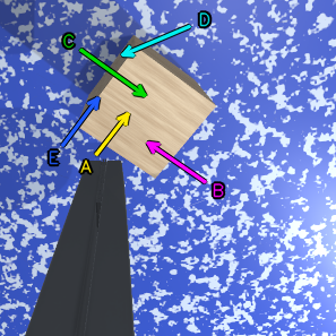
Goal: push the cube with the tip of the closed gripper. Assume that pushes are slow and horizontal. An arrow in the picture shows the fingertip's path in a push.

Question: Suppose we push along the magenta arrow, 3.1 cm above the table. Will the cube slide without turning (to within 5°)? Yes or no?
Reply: No
